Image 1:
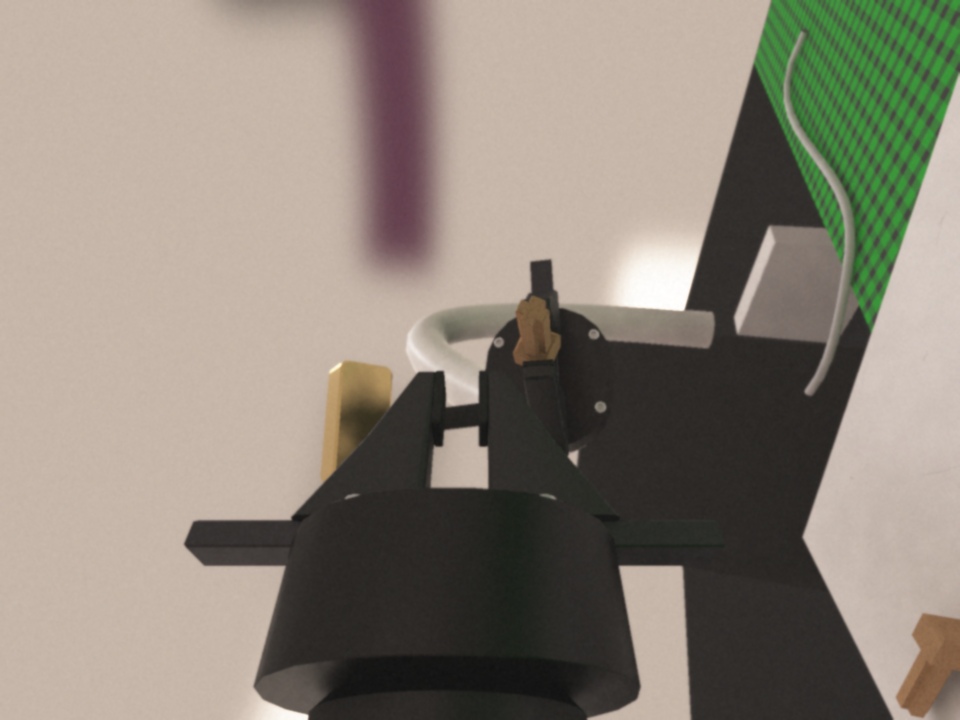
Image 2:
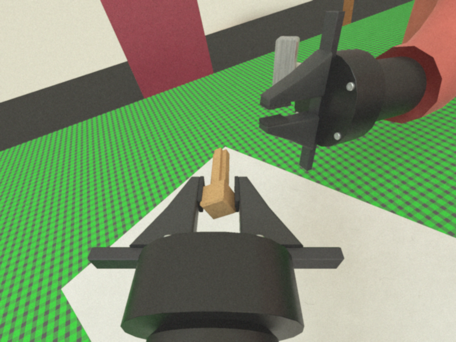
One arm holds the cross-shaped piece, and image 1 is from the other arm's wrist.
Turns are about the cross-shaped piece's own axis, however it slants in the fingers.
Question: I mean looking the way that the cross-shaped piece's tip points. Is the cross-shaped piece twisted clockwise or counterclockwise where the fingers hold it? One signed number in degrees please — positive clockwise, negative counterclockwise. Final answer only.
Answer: -27
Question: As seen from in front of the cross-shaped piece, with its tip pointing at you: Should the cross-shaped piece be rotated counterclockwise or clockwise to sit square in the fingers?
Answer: Counterclockwise
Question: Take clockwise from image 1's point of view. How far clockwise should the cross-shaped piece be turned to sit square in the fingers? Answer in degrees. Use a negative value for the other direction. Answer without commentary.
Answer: -27
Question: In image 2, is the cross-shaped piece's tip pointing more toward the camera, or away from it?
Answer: Away
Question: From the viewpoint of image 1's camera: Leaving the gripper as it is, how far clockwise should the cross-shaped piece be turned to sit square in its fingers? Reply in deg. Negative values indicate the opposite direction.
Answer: -27
